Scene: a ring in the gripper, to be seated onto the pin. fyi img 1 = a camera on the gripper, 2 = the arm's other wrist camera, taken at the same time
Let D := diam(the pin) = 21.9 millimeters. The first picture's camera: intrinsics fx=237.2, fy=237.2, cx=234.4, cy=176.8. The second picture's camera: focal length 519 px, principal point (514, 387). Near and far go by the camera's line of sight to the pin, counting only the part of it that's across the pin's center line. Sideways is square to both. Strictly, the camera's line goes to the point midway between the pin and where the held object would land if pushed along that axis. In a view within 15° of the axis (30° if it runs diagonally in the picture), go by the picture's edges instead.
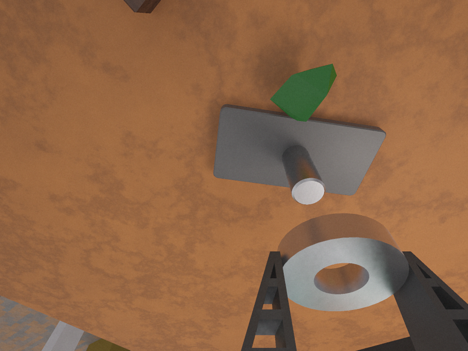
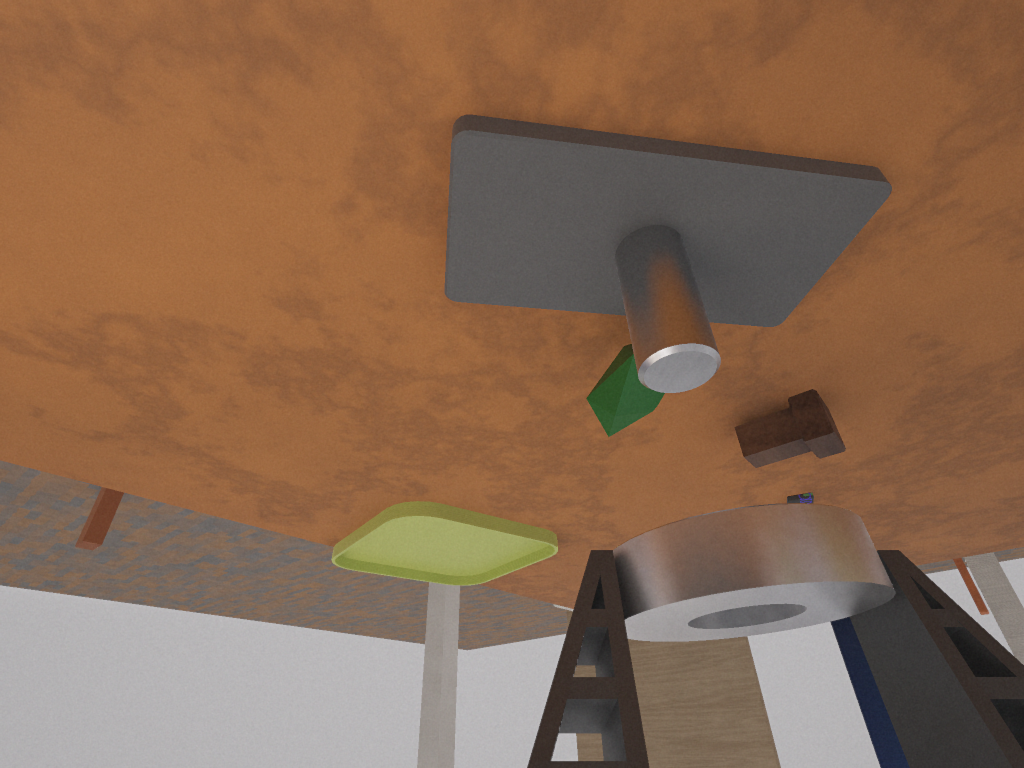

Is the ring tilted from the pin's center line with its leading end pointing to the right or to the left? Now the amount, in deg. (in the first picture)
2° right

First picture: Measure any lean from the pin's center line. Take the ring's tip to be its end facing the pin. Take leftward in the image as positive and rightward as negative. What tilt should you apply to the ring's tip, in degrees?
2°

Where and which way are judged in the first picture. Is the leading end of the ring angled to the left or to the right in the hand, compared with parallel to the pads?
Right
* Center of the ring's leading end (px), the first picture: (332, 253)
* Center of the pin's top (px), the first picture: (309, 193)
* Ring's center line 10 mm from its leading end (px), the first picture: (338, 272)
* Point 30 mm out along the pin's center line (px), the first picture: (321, 226)
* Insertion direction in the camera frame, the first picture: [0.03, -0.55, 0.83]
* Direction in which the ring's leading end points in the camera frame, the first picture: [0.06, -0.56, 0.83]
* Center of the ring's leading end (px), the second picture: (725, 550)
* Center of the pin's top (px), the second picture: (679, 373)
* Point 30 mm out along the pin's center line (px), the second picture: (705, 474)
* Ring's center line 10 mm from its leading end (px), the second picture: (740, 598)
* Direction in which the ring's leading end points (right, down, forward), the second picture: [-0.06, -0.82, 0.57]
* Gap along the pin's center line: 48 mm
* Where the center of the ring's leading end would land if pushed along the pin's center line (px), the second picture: (680, 372)
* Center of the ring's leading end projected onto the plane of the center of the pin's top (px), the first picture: (309, 193)
